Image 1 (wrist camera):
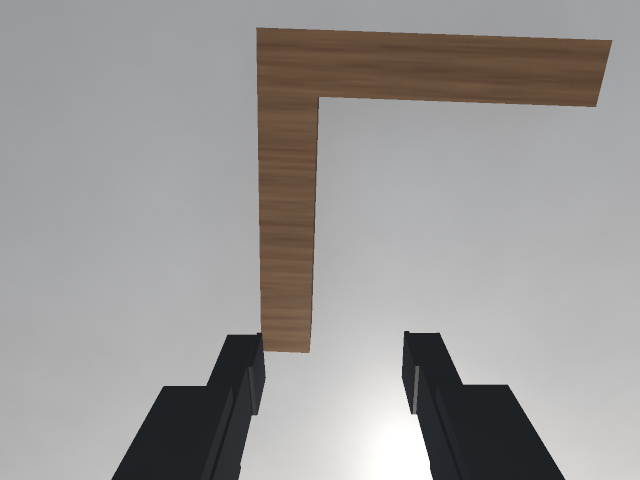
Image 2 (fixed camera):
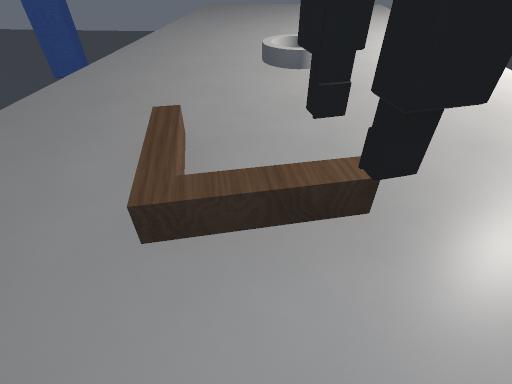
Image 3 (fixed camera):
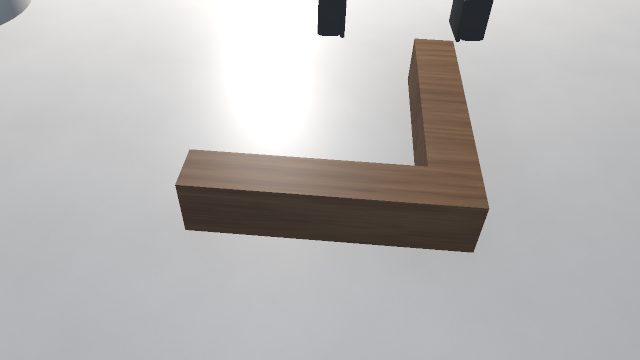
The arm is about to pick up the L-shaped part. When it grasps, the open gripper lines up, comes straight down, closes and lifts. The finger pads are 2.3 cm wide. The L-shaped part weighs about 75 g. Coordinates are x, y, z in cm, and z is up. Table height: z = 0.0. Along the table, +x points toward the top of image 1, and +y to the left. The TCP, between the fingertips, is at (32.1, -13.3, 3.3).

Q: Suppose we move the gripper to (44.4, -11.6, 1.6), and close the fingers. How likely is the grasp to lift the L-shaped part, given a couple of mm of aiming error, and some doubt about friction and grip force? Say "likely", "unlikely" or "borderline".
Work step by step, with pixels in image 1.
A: Open fingertips: (208, 38) and (369, 33)
Their height above the table: 1.6 cm
Way in: a finger hits the L-shaped part at (376, 65).
Answer: unlikely

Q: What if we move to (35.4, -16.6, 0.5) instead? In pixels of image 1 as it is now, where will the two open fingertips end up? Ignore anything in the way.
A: (341, 257) and (470, 255)

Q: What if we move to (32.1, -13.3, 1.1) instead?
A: (271, 327) and (394, 326)

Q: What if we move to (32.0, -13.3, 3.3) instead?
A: (264, 357) and (402, 356)

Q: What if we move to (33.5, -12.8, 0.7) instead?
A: (260, 297) and (385, 295)

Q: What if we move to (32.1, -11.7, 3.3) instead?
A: (227, 354) and (365, 353)

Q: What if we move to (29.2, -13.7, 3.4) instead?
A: (275, 411) and (407, 411)

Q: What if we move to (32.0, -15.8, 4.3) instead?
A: (323, 373) and (470, 372)

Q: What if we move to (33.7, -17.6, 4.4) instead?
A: (370, 339) and (524, 338)
